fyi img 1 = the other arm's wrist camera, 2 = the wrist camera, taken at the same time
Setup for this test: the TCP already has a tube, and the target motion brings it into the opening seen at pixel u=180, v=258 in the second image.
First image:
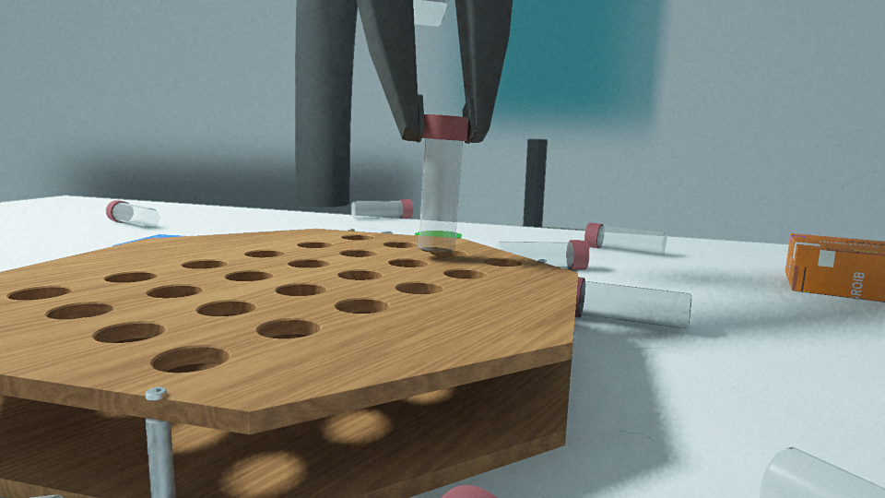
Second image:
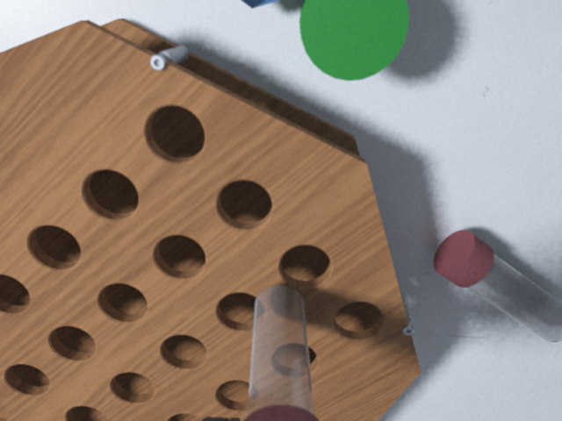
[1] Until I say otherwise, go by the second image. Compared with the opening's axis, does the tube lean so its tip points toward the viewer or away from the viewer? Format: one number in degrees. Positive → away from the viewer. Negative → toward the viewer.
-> 1
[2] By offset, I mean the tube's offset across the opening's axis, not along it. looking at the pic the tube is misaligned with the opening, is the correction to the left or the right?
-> to the left
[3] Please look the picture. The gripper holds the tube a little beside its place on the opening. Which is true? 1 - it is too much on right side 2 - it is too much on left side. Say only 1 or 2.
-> 1
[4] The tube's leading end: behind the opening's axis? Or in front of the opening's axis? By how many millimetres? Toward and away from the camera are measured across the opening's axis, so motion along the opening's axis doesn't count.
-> behind, 7 mm
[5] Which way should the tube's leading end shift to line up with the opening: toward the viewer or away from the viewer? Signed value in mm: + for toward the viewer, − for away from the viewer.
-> 7
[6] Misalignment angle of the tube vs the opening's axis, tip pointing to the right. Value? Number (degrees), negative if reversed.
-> -2
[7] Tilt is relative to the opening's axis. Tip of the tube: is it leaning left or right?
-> Left.
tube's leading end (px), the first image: [436, 250]
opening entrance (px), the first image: [359, 253]
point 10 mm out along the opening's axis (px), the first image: [359, 233]
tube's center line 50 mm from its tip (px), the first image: [443, 145]
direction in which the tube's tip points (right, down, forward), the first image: [-0.07, 0.98, 0.18]
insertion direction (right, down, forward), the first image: [-0.03, 0.98, 0.19]
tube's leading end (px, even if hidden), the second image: [279, 303]
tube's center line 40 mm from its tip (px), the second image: [280, 393]
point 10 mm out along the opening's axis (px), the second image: [172, 274]
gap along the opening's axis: 4 mm
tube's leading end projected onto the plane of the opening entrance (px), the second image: [279, 296]
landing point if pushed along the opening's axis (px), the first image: [436, 258]
